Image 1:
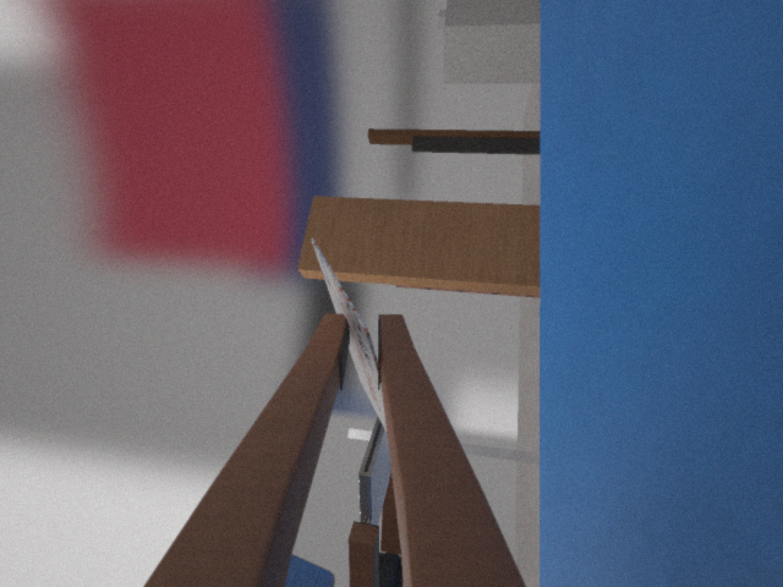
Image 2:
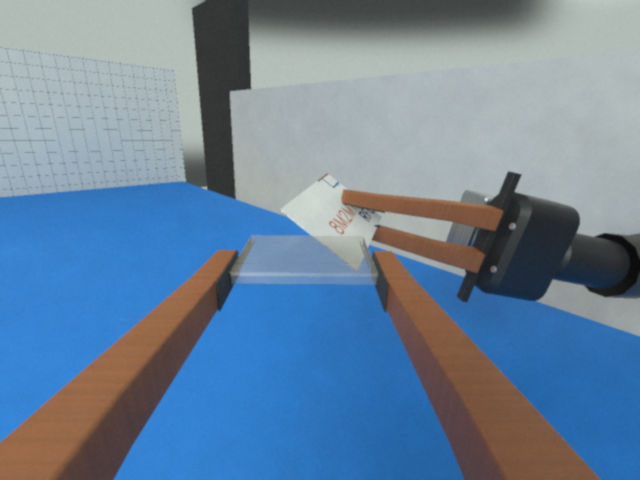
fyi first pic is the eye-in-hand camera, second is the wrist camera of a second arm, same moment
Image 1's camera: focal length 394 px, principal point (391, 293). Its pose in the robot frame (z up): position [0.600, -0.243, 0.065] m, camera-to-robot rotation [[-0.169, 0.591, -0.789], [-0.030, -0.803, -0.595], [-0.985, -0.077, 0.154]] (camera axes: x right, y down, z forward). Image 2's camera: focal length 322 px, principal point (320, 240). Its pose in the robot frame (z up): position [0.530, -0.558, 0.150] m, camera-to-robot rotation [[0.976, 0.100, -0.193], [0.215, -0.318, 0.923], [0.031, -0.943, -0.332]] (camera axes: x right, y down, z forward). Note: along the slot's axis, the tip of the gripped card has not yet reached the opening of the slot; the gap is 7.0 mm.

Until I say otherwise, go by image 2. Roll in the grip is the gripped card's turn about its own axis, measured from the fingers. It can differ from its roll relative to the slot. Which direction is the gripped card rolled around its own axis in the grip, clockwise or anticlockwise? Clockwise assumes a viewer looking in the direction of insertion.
anticlockwise
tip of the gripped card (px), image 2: (318, 240)
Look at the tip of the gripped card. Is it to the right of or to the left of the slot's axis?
right
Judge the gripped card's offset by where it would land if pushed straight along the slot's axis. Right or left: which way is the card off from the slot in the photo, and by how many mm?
Right, 5.9 mm
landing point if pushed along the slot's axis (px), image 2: (318, 245)
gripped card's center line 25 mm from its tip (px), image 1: (372, 391)
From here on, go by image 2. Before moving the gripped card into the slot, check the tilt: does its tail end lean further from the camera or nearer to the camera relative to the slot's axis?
nearer
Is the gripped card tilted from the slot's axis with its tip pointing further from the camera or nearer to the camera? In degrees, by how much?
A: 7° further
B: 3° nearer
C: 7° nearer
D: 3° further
A
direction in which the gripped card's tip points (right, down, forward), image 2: [-0.32, 0.41, -0.86]
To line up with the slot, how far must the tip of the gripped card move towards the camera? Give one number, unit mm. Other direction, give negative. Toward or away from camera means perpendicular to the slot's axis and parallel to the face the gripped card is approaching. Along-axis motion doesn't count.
2.4
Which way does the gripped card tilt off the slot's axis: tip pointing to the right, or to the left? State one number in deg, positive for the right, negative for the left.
-19
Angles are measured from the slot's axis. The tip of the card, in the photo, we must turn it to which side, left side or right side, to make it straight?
right
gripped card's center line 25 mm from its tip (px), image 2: (331, 223)
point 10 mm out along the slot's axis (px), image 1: (379, 408)
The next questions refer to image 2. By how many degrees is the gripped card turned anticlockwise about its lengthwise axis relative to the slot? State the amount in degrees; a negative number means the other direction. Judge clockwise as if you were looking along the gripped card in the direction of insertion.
34
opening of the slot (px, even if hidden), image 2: (307, 240)
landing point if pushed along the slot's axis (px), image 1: (382, 435)
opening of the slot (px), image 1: (380, 425)
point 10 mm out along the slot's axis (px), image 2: (307, 234)
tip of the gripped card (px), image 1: (382, 423)
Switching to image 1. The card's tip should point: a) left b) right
a
